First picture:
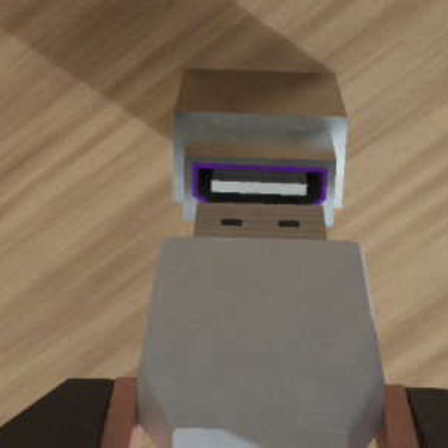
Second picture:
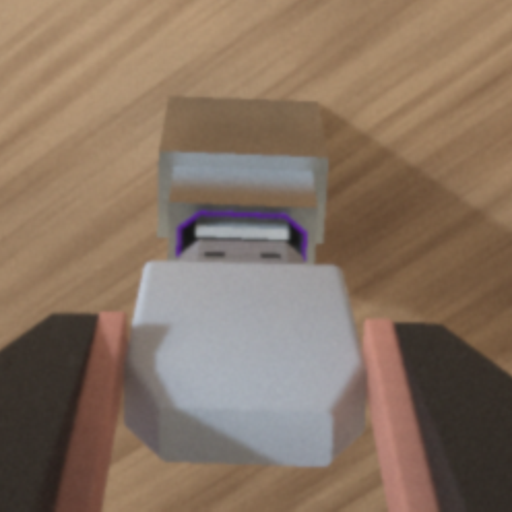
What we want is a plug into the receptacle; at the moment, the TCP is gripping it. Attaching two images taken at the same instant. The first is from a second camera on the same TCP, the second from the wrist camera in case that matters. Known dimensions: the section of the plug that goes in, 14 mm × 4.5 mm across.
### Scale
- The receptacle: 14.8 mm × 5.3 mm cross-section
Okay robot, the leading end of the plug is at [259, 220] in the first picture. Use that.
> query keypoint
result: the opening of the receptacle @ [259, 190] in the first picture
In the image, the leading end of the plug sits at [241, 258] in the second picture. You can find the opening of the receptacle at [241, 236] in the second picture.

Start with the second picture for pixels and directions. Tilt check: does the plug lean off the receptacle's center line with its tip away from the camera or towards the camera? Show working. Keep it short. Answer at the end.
Tip at [241, 258]
30 mm back along its center line: [244, 401]
If it were straight, that would be at [242, 439]
The difference has a component of 36.1 px towards the camera
At about 9.84 px/mm, that's 36.1 / 9.84 = 3.7 mm
Its back end leans asin(3.7 / 30) = 7° that way, so its tip points away from the camera
=> Away
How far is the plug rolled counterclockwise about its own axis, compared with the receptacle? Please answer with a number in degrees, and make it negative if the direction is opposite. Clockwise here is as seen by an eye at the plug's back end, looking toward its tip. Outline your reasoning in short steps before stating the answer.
Across its tip, its midline runs from [180, 257] to [303, 260]
Matched to the receptacle, that would run from [180, 256] to [303, 261]
So it's rolled about 1° counterclockwise
=> 1
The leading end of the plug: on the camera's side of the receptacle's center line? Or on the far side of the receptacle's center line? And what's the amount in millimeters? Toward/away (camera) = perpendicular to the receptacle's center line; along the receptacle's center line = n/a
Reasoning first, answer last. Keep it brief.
The second picture: tip at [241, 258], receptacle at [241, 236]
The first picture: tip at [259, 220], receptacle at [259, 190]
Let g be the gap along the axis, d the offset away from the second picture's camera, and s the offset to the right in the second picture
s ≈ 0.0 mm
In the second picture it looks 2.5 mm out along the axis: 0.48 g + 0.87 d = 2.5
In the first picture it looks 3.3 mm out along the axis: 0.39 g - 0.92 d - 0.01 s = 3.3
Solving: g = 6.6 mm, d = -0.8 mm
=> 0.8 mm to the camera's side
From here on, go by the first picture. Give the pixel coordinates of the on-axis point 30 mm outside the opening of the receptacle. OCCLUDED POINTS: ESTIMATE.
[261, 321]
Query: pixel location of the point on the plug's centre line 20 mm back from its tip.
[259, 332]
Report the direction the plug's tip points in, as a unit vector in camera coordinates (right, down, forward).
[0.03, -0.40, 0.91]
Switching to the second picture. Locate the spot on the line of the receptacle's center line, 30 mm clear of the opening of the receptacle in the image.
[242, 397]
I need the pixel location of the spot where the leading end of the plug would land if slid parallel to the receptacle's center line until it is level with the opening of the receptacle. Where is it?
[241, 230]
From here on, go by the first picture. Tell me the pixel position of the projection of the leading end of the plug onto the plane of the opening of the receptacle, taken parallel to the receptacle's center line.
[259, 196]
